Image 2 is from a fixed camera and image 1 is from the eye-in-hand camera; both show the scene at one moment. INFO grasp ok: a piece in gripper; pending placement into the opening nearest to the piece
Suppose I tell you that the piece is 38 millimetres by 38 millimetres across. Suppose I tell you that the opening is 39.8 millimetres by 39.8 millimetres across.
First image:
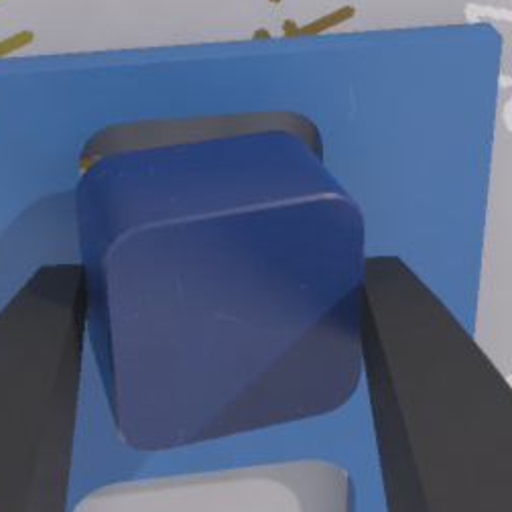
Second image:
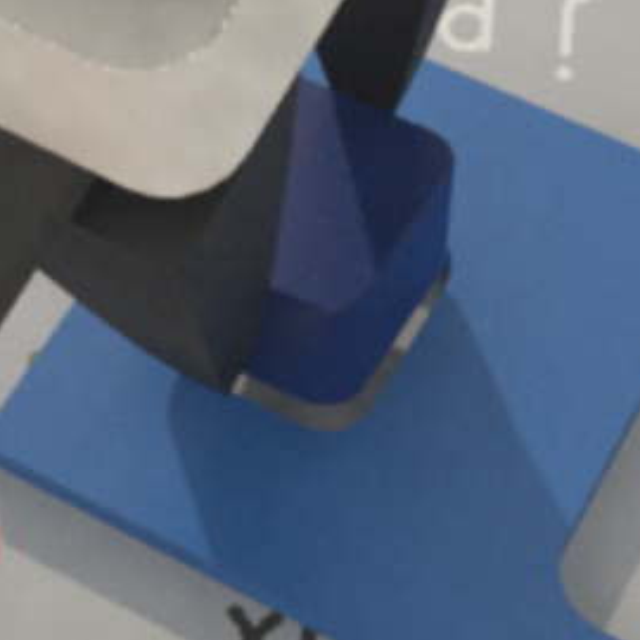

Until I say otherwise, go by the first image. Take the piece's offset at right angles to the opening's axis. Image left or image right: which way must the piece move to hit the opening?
Image right
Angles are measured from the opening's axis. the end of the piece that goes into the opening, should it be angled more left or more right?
right
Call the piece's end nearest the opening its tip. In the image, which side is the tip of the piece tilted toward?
Left
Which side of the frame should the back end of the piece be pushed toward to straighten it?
Left
